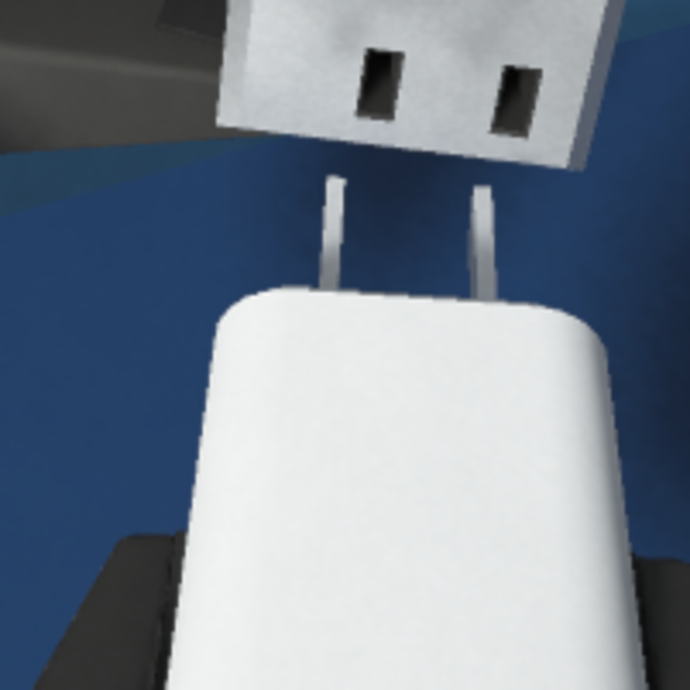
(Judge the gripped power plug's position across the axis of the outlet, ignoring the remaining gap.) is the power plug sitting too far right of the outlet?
no
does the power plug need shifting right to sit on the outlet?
yes
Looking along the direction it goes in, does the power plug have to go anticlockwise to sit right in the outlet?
No
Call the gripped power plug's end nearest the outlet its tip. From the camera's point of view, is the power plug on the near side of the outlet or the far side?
The far side.
